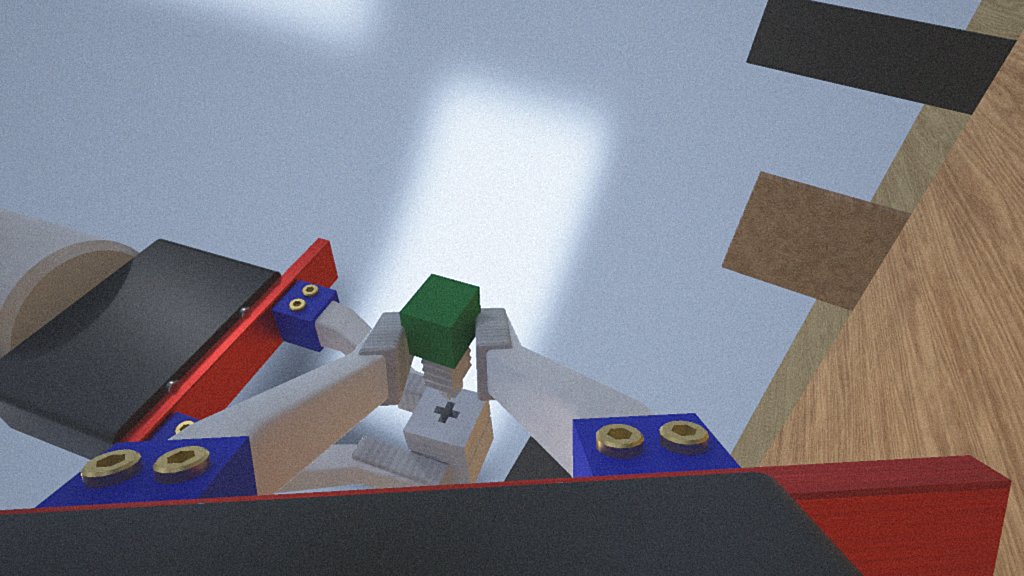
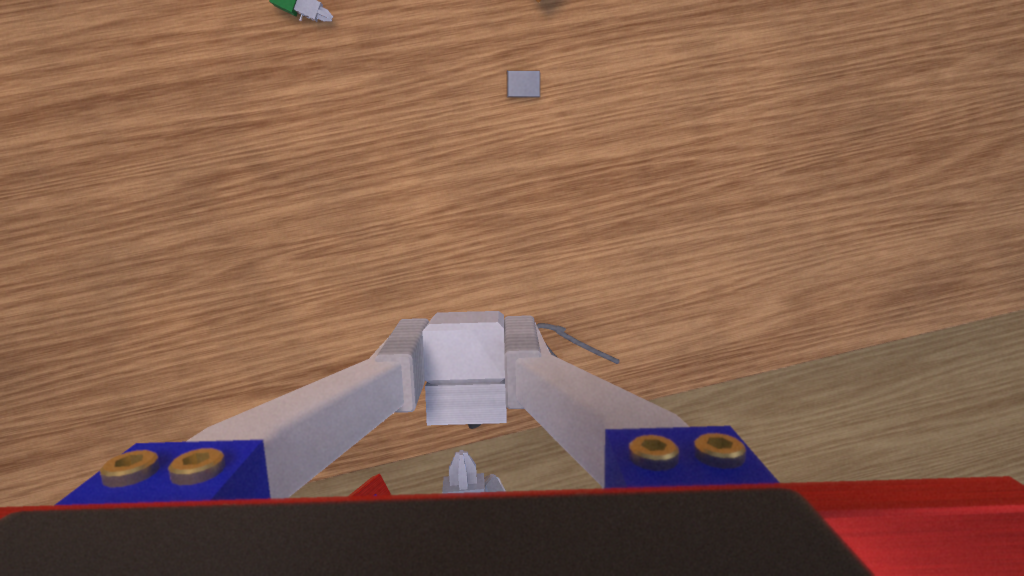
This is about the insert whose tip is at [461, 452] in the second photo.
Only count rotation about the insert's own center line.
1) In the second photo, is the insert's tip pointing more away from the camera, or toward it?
Toward
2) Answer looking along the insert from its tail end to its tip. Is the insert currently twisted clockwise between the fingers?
Yes
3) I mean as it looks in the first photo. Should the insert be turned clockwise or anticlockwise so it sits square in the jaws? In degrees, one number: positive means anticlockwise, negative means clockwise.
+26
